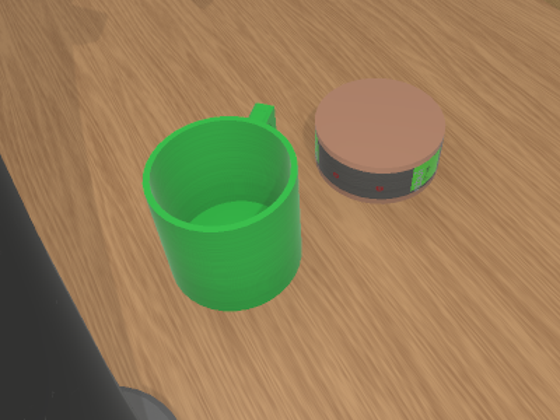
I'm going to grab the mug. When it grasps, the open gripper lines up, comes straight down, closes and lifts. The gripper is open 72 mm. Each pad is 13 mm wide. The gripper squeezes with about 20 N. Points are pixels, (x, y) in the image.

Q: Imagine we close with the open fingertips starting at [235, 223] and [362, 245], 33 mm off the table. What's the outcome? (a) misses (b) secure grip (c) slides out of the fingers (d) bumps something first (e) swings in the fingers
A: b
